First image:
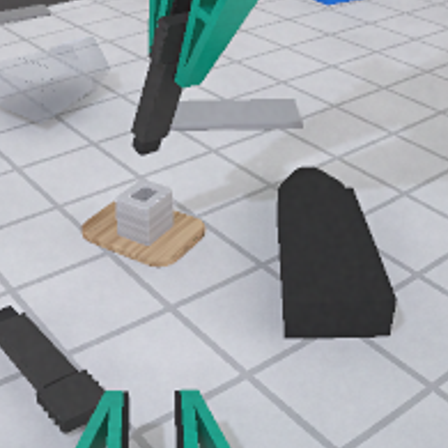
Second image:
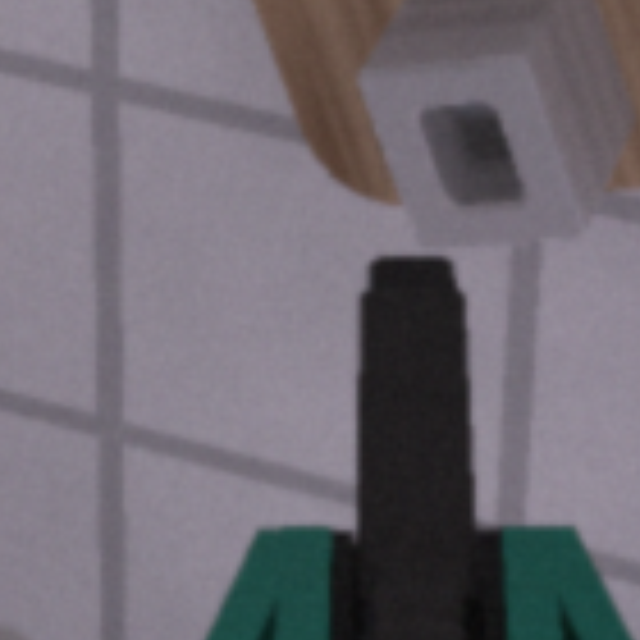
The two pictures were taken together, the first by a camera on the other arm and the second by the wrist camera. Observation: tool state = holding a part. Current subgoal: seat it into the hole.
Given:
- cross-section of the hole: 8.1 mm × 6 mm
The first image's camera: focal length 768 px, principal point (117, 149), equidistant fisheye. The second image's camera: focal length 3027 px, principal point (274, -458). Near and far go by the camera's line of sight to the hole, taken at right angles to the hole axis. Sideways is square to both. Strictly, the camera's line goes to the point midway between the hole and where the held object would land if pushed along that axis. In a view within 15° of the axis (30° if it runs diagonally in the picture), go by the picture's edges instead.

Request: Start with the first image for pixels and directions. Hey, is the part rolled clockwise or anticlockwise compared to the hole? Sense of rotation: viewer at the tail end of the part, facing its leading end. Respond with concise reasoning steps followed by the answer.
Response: Across its leading end, its midline runs from (140, 142) to (150, 153)
Matched to the hole, that would run from (138, 143) to (152, 152)
So it's rolled about 17° clockwise
Answer: clockwise

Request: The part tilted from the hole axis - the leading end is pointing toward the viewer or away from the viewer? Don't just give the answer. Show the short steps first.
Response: If it were straight, the part would be seen about 63° from end-on
It's seen about 51° from end-on
Its tail end leans 63 - 51 = 12° toward the viewer, so its leading end points away from the viewer
Answer: away

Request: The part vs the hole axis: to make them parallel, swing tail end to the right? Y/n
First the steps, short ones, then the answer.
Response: Leading end at (145, 148)
30 mm back along its center line: (168, 69)
If it were straight, that would be at (140, 57)
The difference has a component of 26.6 px to the right
At about 3.45 px/mm, that's 26.6 / 3.45 = 7.7 mm
Its tail end leans asin(7.7 / 30) = 15° that way, so its leading end points to the left
Answer: no

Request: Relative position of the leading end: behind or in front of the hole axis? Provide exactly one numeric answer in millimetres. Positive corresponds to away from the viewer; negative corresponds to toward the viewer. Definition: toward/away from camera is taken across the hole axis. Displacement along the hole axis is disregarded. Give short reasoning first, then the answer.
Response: The first image: leading end at (145, 148), hole at (144, 192)
The second image: leading end at (412, 305), hole at (469, 157)
Let g be the gap along the axis, d the offset away from the first image's camera, and s the offset to the right in the first image
s ≈ 1.0 mm
In the first image it looks 13.8 mm out along the axis: 0.86 g + 0.51 d = 13.8
In the second image it looks 1.1 mm across the axis (right is positive): -0.98 d + 0.21 s = 1.1
Solving: g = 16.6 mm, d = -0.9 mm
Answer: -0.9
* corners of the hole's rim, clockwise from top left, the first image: (129, 195), (143, 185), (158, 190), (144, 201)
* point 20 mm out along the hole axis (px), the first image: (141, 137)
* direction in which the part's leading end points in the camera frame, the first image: [-0.20, 0.75, 0.63]
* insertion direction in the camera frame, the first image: [0.06, 0.89, 0.46]
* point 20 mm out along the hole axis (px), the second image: (375, 337)
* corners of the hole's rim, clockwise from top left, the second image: (412, 112), (491, 104), (526, 203), (447, 210)
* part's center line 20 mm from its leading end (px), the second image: (415, 501)
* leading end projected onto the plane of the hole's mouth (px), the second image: (488, 157)
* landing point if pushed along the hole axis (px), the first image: (147, 194)

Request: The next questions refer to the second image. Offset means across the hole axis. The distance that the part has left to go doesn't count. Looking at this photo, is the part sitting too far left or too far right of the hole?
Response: It's sitting too far right.

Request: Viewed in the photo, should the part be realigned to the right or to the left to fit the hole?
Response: Left

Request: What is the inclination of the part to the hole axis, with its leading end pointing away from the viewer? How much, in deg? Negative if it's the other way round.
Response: 12

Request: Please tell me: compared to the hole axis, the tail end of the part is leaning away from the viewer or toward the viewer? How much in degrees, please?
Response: 12 degrees toward

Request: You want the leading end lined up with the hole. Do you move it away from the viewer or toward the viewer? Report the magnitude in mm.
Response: 0.8 mm away

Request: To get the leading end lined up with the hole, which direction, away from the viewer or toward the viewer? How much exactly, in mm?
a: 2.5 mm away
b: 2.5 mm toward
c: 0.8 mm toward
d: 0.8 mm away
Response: d
